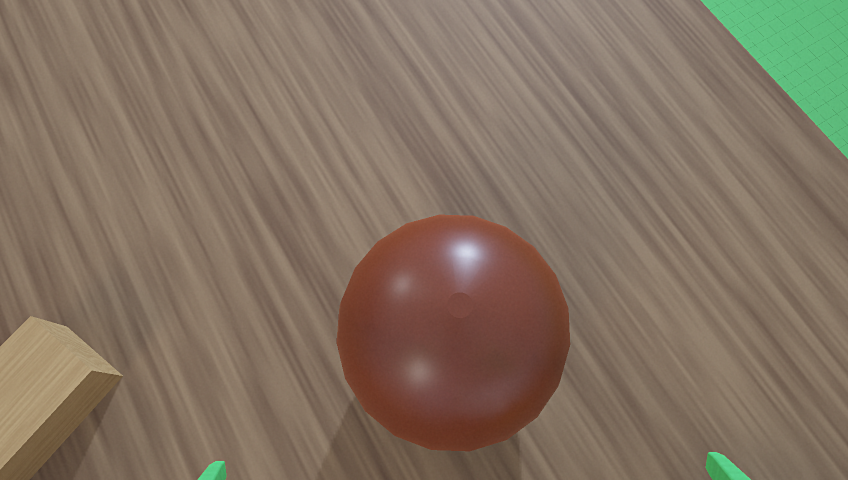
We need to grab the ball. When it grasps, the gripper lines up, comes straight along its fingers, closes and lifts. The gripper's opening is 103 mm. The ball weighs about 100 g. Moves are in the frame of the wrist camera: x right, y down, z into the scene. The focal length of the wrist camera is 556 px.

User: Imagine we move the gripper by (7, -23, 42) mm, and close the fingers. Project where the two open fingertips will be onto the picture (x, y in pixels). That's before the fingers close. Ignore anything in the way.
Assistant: (301, 330) and (657, 325)

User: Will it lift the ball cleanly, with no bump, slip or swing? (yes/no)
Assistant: yes

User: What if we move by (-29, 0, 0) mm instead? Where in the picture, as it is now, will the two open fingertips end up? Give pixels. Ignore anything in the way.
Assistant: (91, 469) and (574, 460)

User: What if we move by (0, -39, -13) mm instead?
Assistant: (200, 291) and (742, 283)
